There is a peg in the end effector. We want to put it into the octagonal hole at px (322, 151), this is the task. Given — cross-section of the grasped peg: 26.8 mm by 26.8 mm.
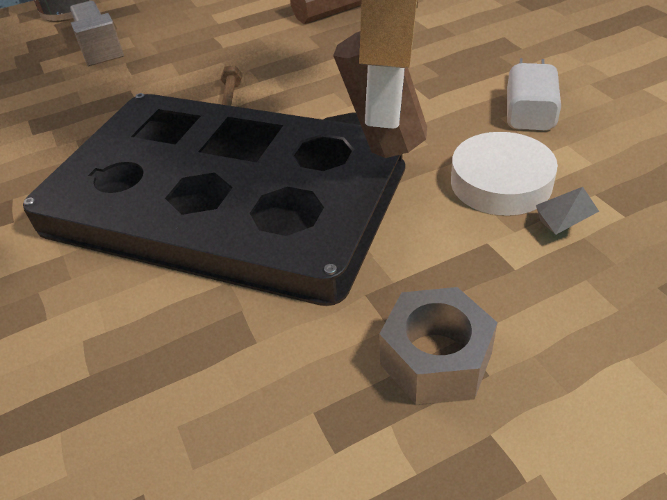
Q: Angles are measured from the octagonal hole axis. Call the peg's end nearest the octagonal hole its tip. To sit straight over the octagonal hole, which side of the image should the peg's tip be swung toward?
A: Left
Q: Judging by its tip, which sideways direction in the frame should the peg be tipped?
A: Left
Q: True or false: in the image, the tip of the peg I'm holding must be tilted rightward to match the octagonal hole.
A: False
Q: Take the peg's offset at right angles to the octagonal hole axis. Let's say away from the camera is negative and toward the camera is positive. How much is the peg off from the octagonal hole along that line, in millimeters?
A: +14.8 mm
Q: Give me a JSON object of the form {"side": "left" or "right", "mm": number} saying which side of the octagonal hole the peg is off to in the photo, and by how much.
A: {"side": "right", "mm": 38.1}
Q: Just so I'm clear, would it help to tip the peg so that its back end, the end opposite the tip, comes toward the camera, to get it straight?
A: Yes
